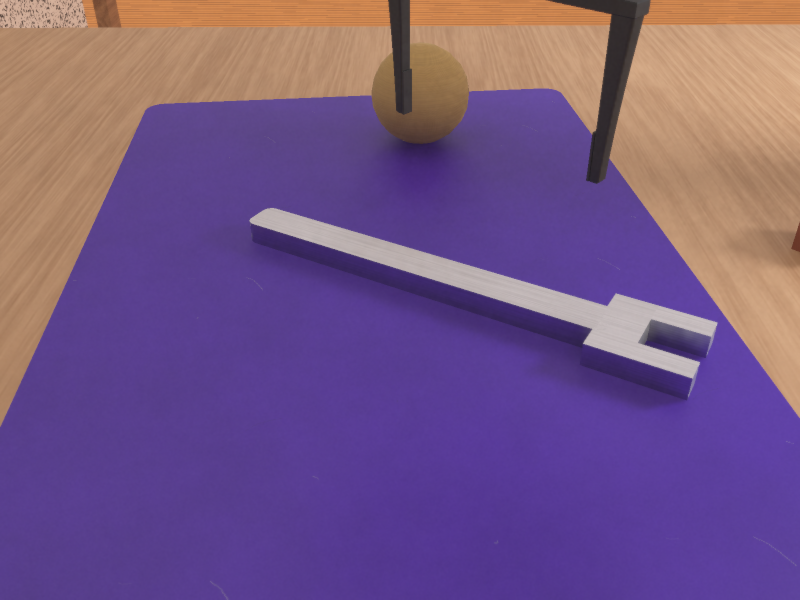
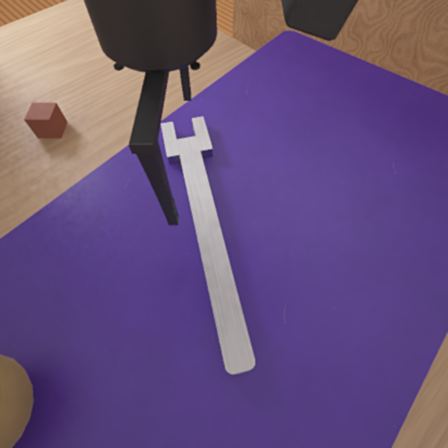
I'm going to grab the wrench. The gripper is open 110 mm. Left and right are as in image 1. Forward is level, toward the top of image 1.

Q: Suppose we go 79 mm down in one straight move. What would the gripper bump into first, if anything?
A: The wrench
